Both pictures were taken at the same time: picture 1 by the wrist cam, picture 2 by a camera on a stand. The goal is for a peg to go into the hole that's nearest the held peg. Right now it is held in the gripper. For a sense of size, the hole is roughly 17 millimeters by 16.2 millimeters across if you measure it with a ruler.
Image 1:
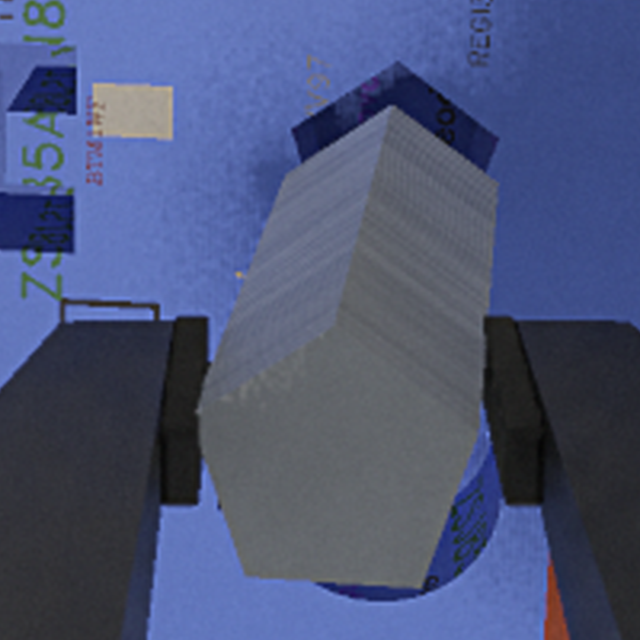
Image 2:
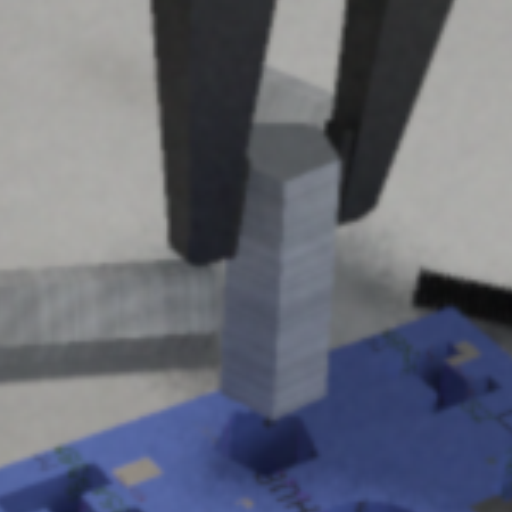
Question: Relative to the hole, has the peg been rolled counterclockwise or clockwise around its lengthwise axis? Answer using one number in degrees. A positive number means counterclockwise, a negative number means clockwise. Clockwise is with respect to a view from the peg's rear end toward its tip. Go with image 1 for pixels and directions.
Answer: +2
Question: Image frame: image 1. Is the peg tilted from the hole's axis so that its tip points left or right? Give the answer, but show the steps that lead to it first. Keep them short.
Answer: Tip at (391, 212)
30 mm back along its center line: (355, 370)
If it were straight, that would be at (388, 370)
The difference has a component of 33.1 px left
At about 15.92 px/mm, that's 33.1 / 15.92 = 2.1 mm
Its rear end leans asin(2.1 / 30) = 4° that way, so its tip points right
Final answer: right
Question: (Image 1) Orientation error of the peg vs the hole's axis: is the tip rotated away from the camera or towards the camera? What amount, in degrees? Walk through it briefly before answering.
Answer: If it were straight, the peg would be seen about 19° from end-on
It's seen about 20° from end-on
Its rear end leans 20 - 19 = 1° away from the camera, so its tip points towards the camera
Final answer: towards, 1°
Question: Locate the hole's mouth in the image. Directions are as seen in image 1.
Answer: (393, 166)
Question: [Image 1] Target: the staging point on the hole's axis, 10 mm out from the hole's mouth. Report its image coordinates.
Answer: (392, 206)
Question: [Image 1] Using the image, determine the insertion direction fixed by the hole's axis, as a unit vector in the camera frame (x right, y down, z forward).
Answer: [0.05, -0.19, 0.98]
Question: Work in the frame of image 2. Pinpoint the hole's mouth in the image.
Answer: (266, 441)
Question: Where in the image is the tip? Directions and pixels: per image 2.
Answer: (272, 383)
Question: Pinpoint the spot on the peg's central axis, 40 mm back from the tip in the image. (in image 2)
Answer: (283, 171)
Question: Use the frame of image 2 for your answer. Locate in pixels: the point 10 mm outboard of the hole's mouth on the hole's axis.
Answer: (272, 390)
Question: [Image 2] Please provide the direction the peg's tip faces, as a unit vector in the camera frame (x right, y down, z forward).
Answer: [-0.07, 0.89, 0.46]
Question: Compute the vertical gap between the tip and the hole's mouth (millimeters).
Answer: 11.3 mm
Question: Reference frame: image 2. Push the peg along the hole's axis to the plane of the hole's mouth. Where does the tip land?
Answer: (265, 442)
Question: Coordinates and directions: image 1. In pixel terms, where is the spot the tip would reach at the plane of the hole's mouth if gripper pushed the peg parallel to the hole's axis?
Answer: (391, 166)
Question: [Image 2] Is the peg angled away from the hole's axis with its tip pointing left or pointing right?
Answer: right
